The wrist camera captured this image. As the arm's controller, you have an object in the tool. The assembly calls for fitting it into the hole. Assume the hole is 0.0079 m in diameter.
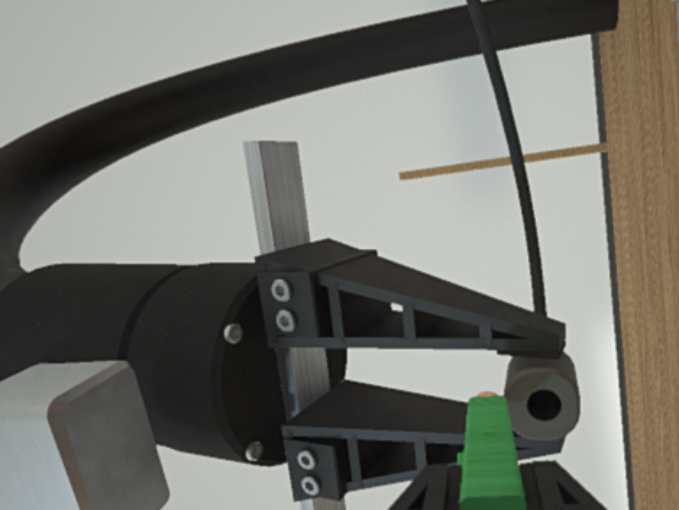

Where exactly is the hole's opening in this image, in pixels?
(544,405)
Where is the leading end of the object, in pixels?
(487,402)
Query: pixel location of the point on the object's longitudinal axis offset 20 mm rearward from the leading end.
(489,445)
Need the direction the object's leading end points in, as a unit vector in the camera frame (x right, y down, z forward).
[0.02, -0.25, 0.97]
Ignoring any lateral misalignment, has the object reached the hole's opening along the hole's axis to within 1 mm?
yes
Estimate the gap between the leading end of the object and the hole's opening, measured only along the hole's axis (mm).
0.5 mm
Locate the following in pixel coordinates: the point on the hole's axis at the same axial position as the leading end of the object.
(544,406)
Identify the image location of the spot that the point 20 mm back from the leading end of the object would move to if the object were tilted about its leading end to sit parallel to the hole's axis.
(477,446)
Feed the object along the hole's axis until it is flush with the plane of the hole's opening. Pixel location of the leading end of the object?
(487,401)
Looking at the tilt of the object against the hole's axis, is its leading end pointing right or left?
left
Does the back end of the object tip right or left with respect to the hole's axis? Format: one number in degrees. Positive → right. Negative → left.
7
